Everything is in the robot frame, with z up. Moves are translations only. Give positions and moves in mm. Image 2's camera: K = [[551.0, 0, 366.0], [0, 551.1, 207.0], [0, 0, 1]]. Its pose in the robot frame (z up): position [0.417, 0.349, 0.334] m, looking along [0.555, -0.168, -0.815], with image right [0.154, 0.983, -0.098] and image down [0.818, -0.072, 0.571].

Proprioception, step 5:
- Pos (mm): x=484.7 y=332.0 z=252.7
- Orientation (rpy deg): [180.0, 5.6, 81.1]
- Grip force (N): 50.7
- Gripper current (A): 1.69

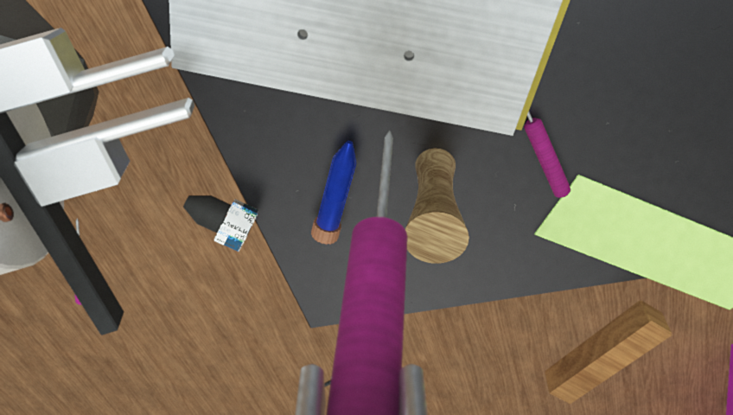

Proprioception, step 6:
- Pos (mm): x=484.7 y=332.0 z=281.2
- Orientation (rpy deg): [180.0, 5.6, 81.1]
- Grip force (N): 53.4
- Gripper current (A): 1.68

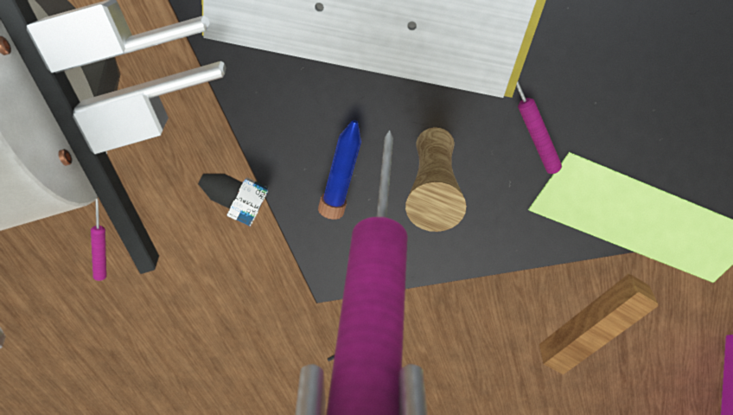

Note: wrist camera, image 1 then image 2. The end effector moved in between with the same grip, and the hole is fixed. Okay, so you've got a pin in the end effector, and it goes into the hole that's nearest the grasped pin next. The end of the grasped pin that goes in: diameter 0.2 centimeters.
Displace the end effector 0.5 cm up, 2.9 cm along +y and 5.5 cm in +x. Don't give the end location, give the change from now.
x=55.0 y=29.0 z=5.0
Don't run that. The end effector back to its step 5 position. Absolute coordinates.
x=484.7 y=332.0 z=252.7
